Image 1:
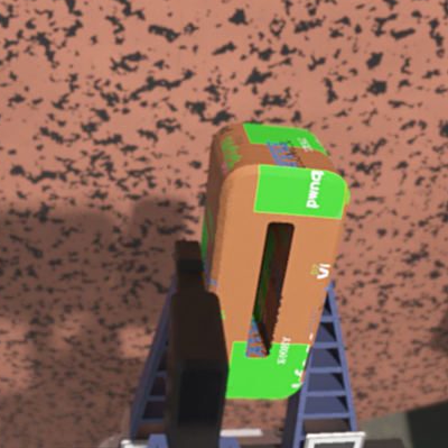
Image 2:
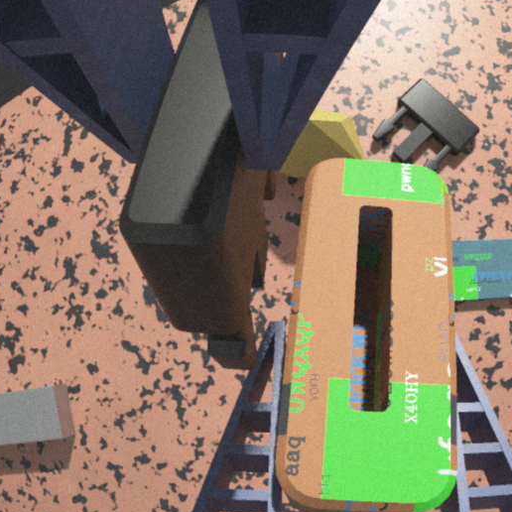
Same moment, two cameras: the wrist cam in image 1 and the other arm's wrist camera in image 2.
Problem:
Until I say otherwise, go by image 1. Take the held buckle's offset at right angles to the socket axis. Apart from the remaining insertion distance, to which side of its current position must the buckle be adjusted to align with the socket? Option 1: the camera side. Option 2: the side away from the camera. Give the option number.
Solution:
2

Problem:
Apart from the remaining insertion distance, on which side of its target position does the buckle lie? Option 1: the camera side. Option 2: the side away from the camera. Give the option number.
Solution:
1

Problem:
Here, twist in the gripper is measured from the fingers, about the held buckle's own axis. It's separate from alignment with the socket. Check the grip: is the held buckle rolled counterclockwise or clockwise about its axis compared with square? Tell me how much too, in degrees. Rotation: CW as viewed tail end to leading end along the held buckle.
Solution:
counterclockwise, 1°

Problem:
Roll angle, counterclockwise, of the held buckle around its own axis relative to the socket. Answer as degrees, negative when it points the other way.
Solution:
+1

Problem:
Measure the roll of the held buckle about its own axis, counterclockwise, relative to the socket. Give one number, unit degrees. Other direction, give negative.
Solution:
+1

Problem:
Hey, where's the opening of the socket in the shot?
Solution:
(268, 295)

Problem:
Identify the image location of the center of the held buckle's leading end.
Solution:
(183, 307)

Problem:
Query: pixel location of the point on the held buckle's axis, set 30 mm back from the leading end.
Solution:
(190, 418)

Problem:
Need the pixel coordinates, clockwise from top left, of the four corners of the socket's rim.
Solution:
(267, 221), (295, 223), (268, 358), (244, 357)

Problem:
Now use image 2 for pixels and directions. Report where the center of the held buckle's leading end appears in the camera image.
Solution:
(250, 267)

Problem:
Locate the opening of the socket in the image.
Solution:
(372, 299)

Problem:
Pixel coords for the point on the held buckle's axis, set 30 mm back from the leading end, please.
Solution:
(224, 116)

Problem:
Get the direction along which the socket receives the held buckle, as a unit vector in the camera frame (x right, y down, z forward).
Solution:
[-0.08, 0.45, 0.89]

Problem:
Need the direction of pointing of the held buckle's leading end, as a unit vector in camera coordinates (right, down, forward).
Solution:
[-0.08, 0.45, 0.89]

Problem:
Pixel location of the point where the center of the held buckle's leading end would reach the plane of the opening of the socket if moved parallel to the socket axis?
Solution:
(253, 287)

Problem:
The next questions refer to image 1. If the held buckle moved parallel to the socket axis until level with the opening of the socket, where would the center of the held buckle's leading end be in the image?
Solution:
(181, 289)

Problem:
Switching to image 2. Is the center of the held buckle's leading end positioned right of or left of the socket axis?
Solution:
left

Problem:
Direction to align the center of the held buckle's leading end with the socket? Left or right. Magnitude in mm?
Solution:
right, 18.1 mm
